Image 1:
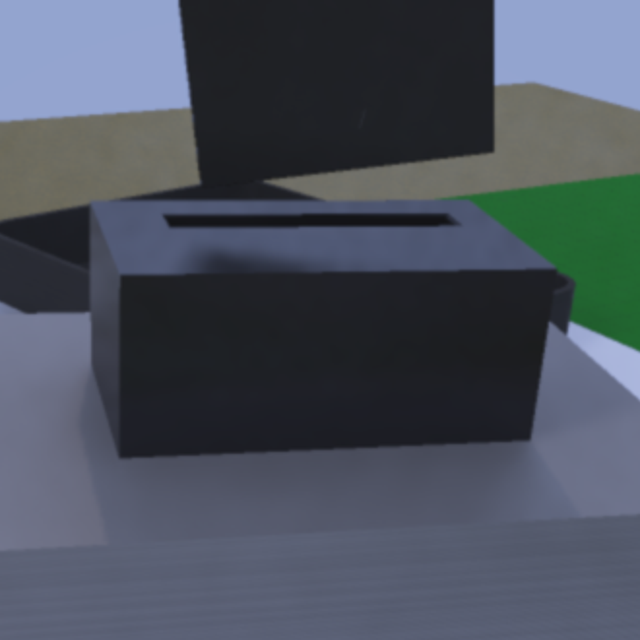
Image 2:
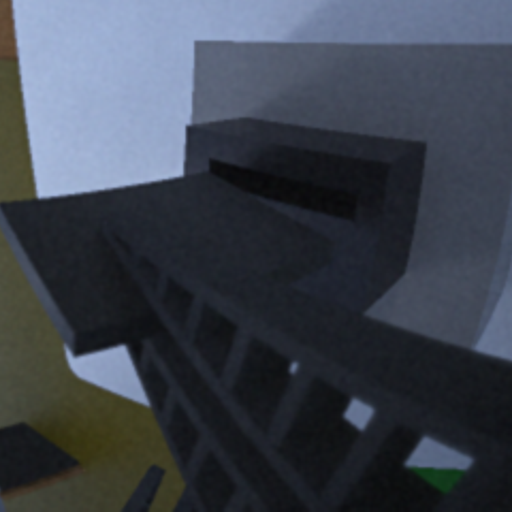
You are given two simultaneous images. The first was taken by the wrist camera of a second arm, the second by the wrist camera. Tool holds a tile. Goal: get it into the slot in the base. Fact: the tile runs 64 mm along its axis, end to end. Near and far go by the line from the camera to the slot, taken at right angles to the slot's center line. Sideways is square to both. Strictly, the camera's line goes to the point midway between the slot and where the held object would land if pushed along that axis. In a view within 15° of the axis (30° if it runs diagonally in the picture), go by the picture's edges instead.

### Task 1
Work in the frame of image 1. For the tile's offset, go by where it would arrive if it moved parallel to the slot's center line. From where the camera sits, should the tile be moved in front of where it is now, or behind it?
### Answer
behind
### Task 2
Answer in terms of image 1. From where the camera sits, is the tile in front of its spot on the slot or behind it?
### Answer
in front
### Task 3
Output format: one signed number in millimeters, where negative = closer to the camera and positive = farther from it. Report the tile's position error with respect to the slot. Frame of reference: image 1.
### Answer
-2.4
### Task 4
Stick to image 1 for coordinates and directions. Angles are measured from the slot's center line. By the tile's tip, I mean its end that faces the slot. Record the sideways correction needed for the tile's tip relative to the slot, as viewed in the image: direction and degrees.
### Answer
Left, 8.0°
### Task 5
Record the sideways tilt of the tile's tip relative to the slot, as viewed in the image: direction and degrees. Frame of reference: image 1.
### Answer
Right, 8.0°
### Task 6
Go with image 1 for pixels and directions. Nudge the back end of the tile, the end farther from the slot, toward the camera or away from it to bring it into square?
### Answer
Away from it
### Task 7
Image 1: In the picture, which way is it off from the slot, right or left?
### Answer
right
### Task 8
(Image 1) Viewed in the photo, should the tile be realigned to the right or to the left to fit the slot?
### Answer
Left
